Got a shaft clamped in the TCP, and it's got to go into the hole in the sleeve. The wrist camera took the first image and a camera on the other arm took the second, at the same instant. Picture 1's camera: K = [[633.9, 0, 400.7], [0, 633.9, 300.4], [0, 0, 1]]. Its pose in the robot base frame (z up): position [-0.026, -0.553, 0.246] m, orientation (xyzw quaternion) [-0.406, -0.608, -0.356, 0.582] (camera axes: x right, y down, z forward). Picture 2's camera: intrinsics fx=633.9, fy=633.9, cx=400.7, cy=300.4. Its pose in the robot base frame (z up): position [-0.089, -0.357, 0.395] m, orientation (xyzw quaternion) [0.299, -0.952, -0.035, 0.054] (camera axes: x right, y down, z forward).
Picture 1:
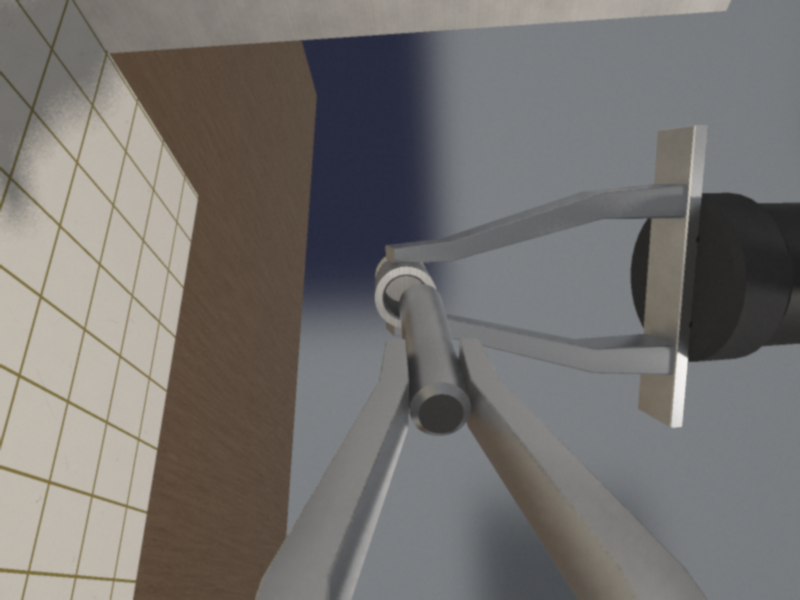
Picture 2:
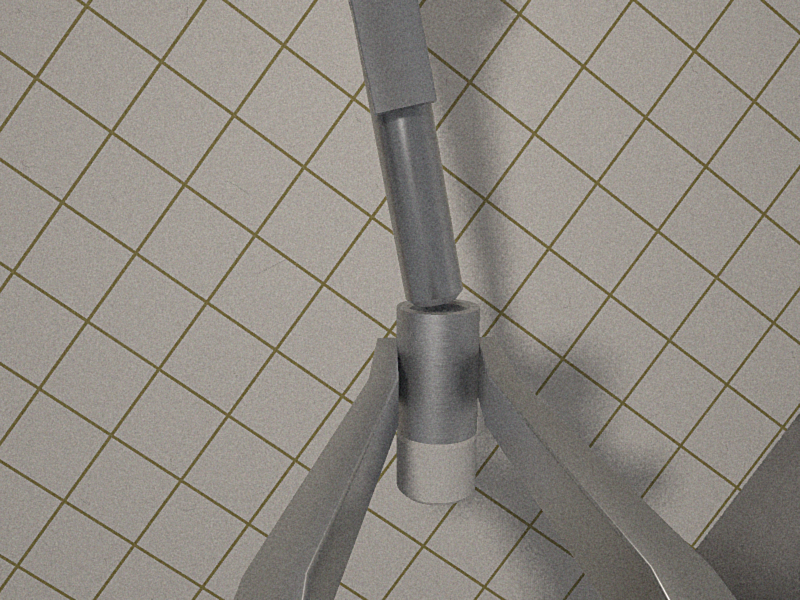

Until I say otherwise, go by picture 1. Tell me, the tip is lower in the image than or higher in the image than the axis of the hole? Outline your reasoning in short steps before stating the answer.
Tip at [420, 302], hole at [406, 297]
Gap along the axis ≈ 2.3 mm
Pushed straight in, it lands at [419, 300]
Its miss has a component of 3.1 px toward the bottom of the picture
Scale that way ≈ 2.86 px/mm
Offset = 3.1 / 2.86 = 1.1 mm
Answer: lower
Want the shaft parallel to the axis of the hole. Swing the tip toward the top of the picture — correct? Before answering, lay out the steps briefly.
Tip at [420, 302]
50 mm back along its center line: [432, 370]
If it were straight, that would be at [432, 337]
The difference has a component of 33.8 px toward the bottom of the picture
At about 3.65 px/mm, that's 33.8 / 3.65 = 9.3 mm
Its back end leans asin(9.3 / 50) = 11° that way, so its tip points toward the top of the picture
Answer: no
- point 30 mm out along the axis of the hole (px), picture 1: [410, 315]
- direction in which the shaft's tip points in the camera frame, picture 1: [-0.04, -0.36, 0.93]
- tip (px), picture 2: [435, 301]
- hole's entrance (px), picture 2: [438, 306]
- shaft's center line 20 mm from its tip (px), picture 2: [421, 222]
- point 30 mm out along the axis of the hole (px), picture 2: [439, 188]
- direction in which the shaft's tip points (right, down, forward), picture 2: [0.18, 0.96, 0.20]
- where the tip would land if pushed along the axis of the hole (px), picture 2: [435, 309]
